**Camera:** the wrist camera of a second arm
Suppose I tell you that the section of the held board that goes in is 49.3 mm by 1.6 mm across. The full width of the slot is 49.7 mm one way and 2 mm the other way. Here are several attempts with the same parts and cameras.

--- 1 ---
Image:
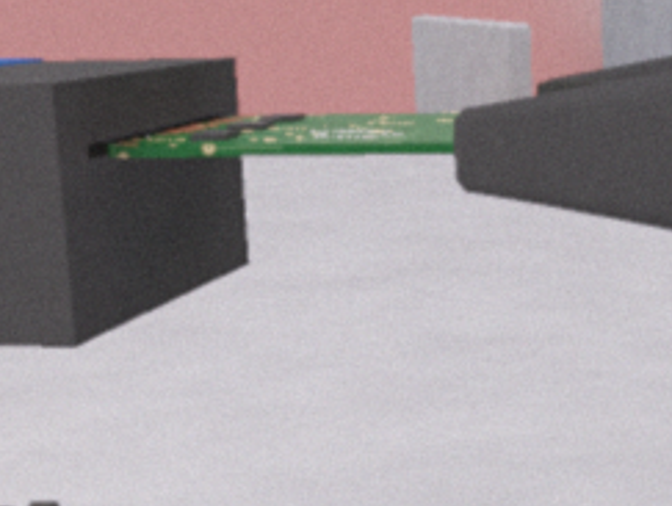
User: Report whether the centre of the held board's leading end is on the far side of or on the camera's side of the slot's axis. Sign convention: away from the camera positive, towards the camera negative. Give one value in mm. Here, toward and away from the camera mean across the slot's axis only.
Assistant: 0.0
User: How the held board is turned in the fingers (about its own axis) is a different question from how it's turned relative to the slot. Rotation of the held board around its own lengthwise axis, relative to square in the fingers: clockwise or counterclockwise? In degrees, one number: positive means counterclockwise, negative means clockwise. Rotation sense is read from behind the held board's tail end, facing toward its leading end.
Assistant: 0
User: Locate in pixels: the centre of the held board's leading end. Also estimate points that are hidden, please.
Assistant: (178,134)
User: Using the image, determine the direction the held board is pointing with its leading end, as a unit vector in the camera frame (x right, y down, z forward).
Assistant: [-0.98, -0.01, 0.18]

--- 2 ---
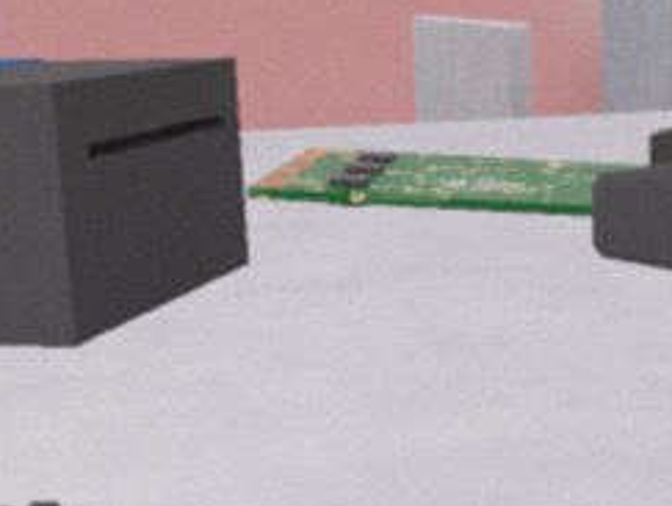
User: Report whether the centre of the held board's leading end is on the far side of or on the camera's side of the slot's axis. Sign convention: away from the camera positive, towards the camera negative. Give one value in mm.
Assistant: -5.7
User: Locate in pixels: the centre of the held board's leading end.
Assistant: (281,170)
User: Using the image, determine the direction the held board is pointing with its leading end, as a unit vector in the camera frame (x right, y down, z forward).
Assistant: [-1.00, -0.05, 0.01]

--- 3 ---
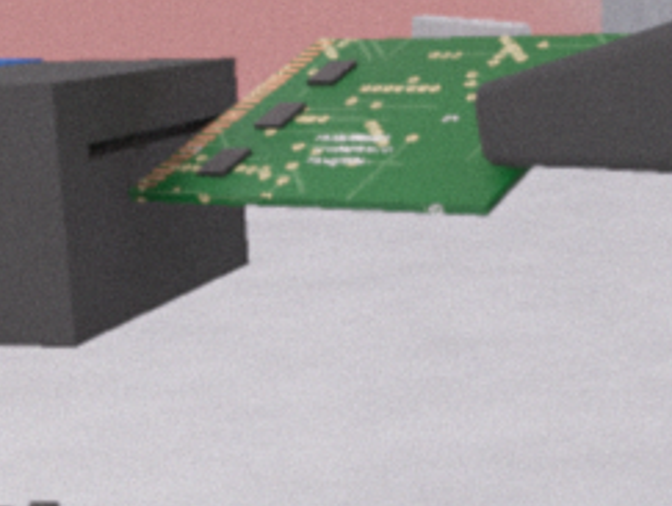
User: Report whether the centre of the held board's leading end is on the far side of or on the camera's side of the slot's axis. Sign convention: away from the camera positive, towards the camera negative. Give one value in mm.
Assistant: +5.8
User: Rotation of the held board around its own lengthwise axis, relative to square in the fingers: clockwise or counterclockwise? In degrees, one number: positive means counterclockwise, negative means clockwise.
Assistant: +23
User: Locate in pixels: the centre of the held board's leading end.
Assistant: (229,115)
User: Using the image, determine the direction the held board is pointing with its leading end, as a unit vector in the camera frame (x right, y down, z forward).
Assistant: [-0.86, -0.08, 0.51]

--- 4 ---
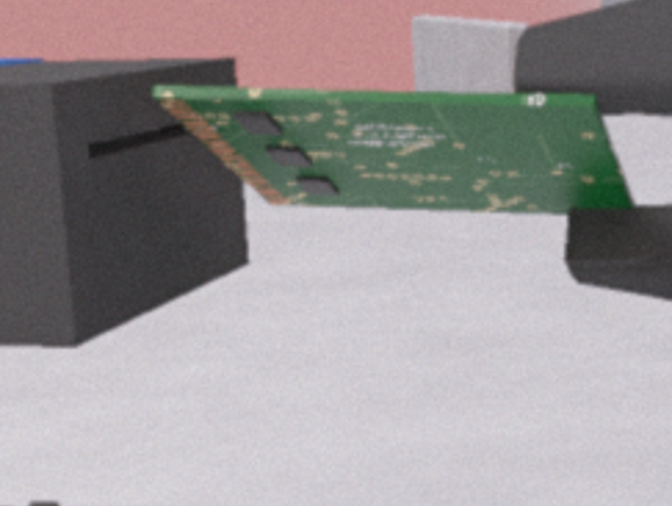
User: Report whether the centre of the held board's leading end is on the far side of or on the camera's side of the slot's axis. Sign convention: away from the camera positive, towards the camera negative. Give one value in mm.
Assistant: +1.5
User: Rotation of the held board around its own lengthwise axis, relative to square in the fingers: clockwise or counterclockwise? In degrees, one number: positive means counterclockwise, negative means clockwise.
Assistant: +16
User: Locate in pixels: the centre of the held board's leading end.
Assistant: (217,151)
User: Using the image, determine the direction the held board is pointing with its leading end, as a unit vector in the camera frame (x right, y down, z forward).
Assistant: [-0.98, -0.05, 0.17]

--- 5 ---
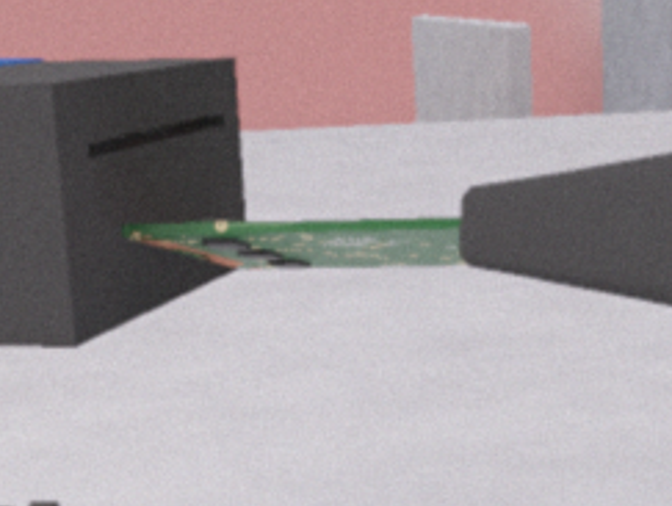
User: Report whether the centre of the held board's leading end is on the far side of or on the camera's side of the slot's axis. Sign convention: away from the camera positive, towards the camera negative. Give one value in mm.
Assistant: +3.8
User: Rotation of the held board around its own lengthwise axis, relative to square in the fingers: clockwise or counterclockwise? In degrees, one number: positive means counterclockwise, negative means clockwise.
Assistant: -3
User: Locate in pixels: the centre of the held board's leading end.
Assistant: (187,249)
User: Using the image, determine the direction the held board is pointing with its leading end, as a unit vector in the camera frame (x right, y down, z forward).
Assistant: [-0.99, 0.01, 0.16]

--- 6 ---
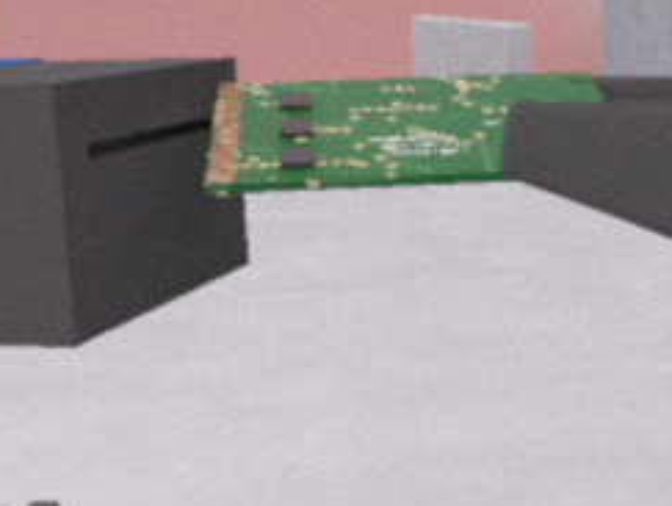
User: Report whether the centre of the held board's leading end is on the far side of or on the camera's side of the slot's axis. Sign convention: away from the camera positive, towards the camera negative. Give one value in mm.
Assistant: 0.0
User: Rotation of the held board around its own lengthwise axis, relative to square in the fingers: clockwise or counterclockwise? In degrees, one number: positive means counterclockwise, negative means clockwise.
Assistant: +13
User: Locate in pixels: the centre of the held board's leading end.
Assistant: (212,134)
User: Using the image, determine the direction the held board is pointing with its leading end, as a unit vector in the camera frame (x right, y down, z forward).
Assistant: [-0.99, 0.06, -0.14]

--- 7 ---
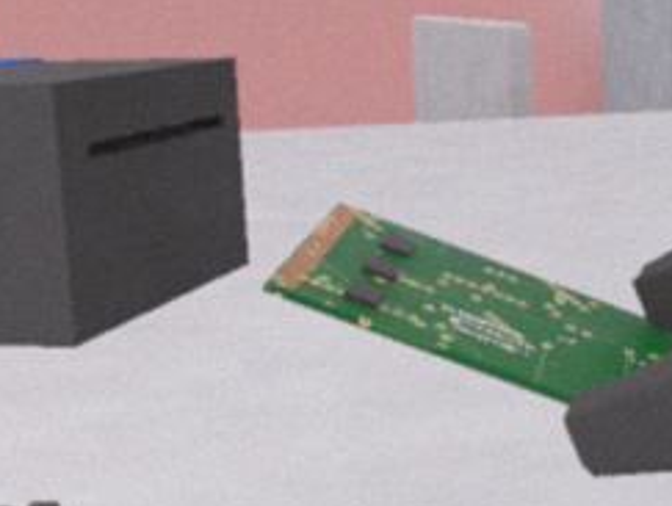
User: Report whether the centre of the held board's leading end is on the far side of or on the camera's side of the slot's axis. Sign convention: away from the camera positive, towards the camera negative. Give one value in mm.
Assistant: +1.1
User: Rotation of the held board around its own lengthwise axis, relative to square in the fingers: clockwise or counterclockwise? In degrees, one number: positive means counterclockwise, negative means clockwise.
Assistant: -7
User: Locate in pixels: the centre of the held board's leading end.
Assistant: (303,242)
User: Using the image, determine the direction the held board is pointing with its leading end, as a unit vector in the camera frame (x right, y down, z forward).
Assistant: [-0.94, -0.35, -0.03]

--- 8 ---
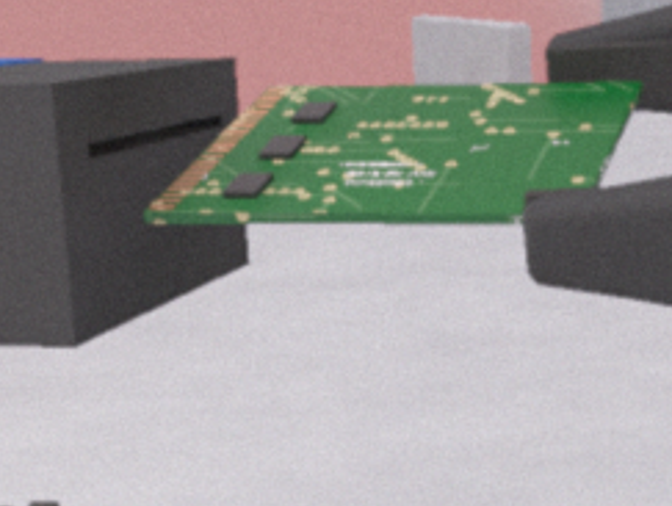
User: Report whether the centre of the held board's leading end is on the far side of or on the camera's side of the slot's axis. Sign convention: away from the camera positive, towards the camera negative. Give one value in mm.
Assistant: -1.3
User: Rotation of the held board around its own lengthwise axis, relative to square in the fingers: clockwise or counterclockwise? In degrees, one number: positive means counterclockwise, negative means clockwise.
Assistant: -2
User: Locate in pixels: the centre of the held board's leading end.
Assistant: (211,149)
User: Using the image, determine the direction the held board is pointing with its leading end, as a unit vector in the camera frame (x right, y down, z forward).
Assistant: [-0.97, -0.02, 0.22]
